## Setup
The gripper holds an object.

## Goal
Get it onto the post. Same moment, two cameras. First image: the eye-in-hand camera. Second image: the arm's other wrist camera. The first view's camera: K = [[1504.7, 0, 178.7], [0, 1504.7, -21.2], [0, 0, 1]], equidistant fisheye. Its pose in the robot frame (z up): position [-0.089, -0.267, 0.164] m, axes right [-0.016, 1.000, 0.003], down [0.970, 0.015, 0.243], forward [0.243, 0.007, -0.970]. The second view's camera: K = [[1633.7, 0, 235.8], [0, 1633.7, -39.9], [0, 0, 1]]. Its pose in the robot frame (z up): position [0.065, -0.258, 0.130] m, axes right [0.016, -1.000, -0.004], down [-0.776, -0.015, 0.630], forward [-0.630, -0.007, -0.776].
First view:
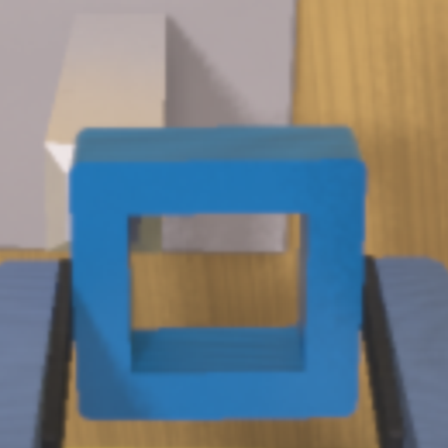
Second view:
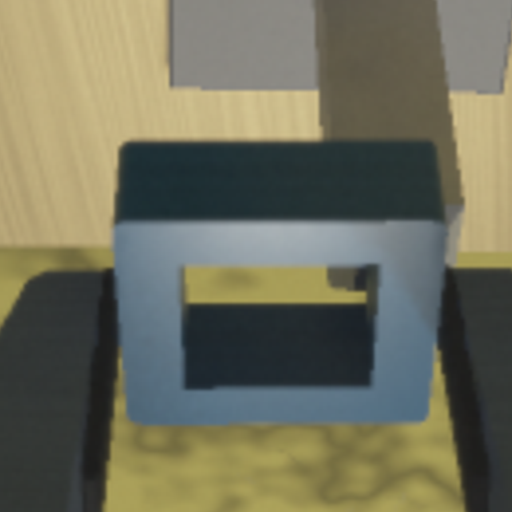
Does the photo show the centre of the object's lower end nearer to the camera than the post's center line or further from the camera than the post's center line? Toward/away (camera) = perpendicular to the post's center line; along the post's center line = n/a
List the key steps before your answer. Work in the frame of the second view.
The second view: leading end at [276, 243], post at [396, 265]
The first view: leading end at [215, 253], post at [103, 208]
Let g be the gap along the axis, d the offset away from the second view's camera, and s the offset to the right in the second view
s ≈ -9.5 mm
In the second view it looks -2.4 mm out along the axis: 0.76 g + 0.64 d + 0.03 s = -2.4
In the first view it looks 2.9 mm out along the axis: 0.39 g - 0.9 d + 0.18 s = 2.9
Solving: g = 1.1 mm, d = -4.6 mm
Answer: Nearer
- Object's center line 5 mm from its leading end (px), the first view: [216, 278]
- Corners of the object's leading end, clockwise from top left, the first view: [74, 126], [355, 123], [346, 369], [83, 373]
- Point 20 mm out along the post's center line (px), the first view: [91, 310]
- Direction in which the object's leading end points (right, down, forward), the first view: [0.00, -0.24, 0.97]
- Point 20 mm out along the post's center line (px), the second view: [416, 481]
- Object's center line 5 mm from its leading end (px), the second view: [277, 293]
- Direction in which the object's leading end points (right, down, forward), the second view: [0.00, -0.63, 0.78]
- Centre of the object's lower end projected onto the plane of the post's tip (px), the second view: [276, 233]
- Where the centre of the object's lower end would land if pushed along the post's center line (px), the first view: [215, 248]

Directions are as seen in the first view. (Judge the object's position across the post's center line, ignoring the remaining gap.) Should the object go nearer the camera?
Yes

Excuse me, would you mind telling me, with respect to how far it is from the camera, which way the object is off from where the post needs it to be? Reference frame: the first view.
Too far from the camera
